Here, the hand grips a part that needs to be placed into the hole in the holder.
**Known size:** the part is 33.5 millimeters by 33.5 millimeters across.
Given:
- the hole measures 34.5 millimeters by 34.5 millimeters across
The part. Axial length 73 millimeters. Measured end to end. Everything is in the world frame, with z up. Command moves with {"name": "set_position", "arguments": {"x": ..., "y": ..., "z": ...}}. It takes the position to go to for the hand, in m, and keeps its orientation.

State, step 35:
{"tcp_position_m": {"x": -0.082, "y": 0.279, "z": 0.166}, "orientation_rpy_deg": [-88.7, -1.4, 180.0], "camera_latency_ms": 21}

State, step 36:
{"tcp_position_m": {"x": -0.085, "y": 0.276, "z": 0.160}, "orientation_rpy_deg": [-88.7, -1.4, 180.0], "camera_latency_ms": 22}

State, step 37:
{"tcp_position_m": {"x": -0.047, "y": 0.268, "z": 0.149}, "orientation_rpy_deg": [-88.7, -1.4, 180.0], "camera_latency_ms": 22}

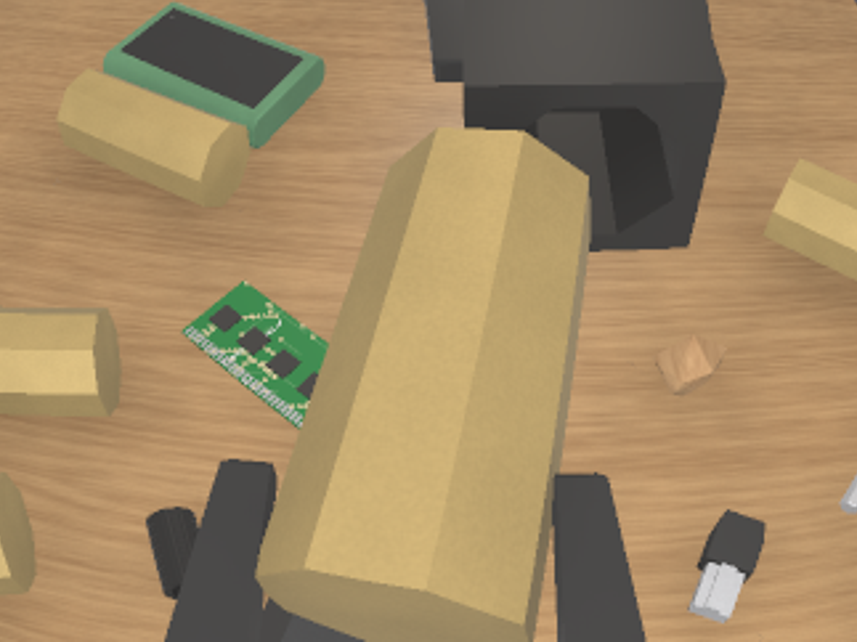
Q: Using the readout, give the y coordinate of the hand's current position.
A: 0.268
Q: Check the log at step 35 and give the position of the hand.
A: {"x": -0.082, "y": 0.279, "z": 0.166}
